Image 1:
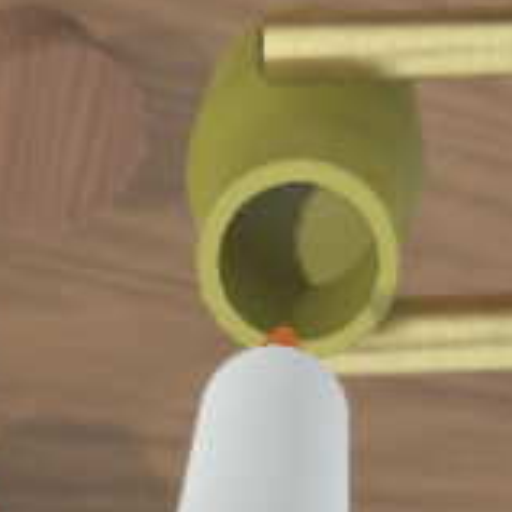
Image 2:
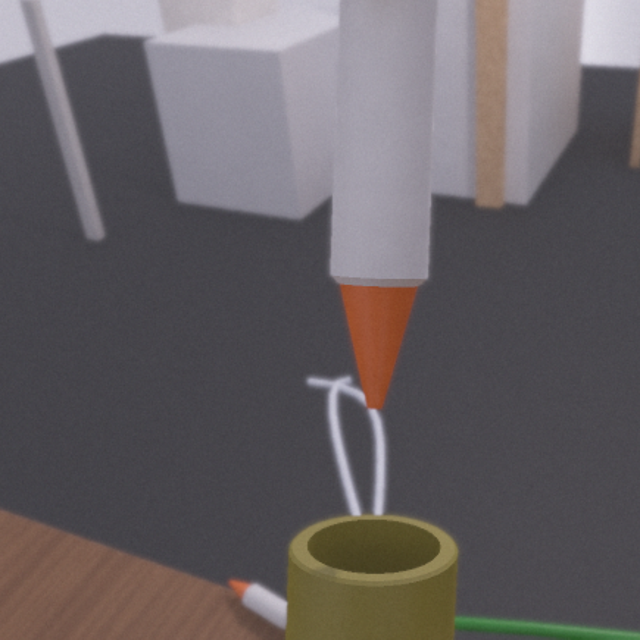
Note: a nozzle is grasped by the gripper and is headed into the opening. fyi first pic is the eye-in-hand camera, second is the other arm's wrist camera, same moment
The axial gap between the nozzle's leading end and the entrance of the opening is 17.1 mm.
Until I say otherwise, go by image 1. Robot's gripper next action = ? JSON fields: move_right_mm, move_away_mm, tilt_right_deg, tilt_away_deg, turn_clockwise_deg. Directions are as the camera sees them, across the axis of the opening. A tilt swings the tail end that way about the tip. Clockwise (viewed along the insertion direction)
{"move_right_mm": 0.8, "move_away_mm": -0.9, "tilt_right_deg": 0, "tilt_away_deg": 0, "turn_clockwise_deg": 0}
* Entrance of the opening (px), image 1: (298, 261)
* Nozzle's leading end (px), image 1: (283, 336)
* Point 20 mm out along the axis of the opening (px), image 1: (291, 340)
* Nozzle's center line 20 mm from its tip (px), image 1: (272, 437)
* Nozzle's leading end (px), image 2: (374, 407)
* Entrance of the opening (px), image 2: (374, 544)
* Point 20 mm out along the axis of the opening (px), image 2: (381, 387)
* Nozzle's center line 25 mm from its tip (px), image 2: (381, 210)
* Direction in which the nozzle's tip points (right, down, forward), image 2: [-0.04, 1.00, 0.03]
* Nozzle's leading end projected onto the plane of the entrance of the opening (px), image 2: (368, 541)
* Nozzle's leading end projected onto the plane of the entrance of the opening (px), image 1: (290, 269)

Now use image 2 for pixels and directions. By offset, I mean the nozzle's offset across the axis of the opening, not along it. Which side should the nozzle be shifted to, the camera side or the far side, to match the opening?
The camera side, 0.9 mm.

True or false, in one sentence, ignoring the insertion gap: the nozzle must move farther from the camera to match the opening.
False, it must not move farther from the camera.
